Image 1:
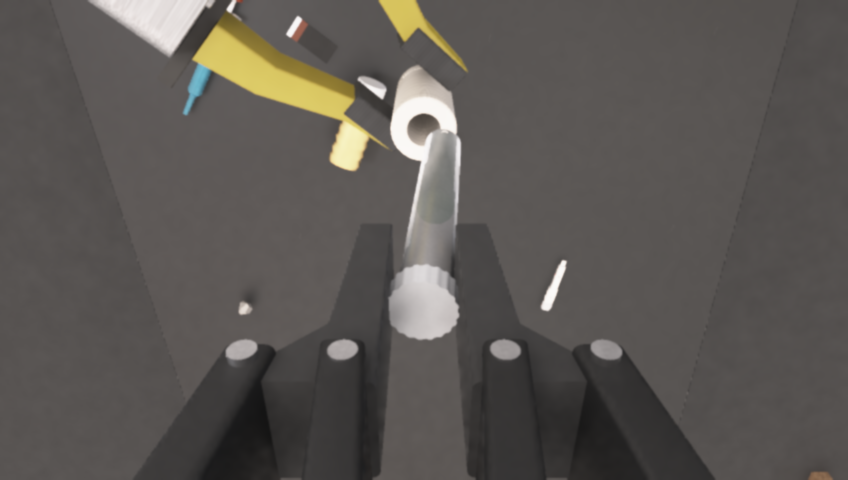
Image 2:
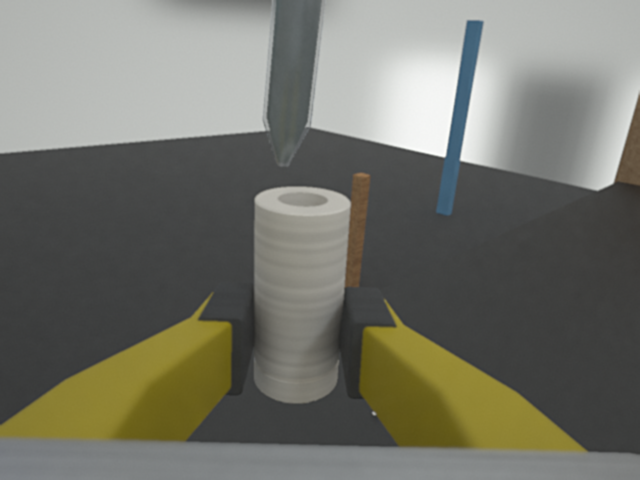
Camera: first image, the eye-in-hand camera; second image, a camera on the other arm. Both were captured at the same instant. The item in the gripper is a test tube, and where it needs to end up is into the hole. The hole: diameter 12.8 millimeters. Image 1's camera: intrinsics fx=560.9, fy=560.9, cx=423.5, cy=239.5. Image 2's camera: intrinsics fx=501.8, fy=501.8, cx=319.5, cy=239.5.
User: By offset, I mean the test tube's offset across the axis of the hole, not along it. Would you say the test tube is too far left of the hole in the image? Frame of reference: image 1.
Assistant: No
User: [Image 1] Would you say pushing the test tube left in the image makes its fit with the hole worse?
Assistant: No
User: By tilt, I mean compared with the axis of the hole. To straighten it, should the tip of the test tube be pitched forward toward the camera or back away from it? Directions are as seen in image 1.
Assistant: The tip should be pitched back away from the camera.
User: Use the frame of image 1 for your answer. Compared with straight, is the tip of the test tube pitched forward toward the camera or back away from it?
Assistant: The tip is pitched forward toward the camera.
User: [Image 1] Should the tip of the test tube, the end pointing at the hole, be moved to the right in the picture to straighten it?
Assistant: No
